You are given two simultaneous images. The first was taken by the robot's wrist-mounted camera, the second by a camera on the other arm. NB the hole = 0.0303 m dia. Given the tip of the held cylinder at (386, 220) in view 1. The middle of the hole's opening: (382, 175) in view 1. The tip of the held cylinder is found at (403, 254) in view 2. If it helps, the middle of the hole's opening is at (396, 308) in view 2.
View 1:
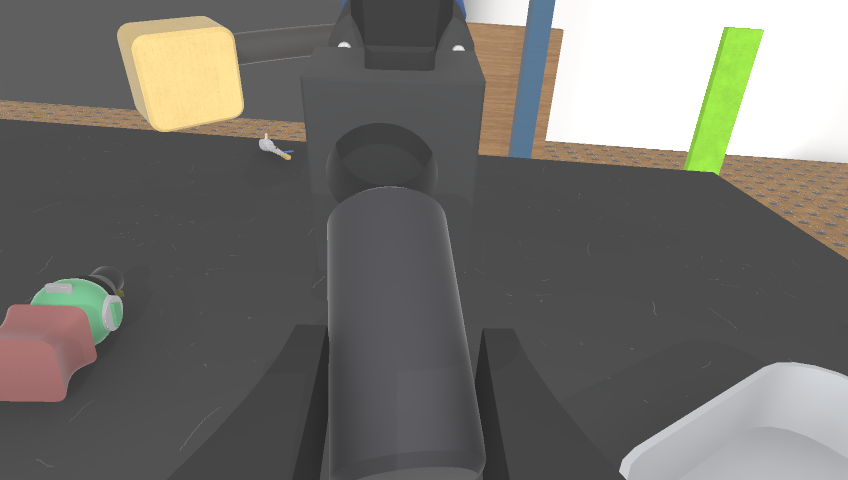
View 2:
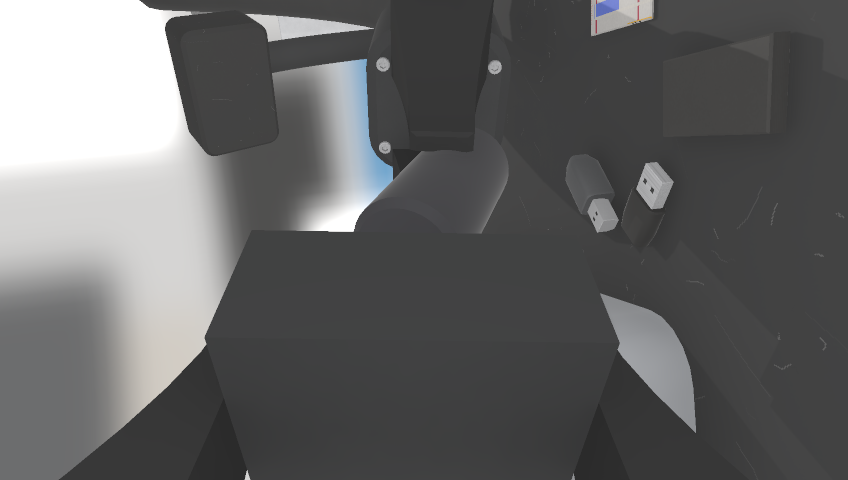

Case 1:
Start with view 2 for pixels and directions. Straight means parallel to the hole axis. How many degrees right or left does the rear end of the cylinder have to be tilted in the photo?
19° left.
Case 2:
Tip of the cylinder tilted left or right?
Left
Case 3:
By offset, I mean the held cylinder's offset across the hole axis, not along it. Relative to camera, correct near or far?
Near
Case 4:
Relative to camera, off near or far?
Far
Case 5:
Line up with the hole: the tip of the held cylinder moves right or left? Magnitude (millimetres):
Left, 1.2 mm
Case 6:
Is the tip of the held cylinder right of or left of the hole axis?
Right
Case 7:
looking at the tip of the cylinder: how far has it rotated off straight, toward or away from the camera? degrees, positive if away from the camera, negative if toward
-5°
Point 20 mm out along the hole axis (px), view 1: (378, 215)
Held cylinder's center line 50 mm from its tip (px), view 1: (405, 430)
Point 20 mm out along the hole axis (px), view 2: (399, 249)
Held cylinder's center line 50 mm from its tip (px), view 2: (459, 176)
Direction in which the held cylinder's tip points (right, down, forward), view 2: [-0.33, 0.48, -0.81]
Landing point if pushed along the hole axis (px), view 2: (401, 314)
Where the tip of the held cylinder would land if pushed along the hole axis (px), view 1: (389, 179)
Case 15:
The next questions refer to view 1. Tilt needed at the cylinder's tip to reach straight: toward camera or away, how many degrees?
Away, 19°
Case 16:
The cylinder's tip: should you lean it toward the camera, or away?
away
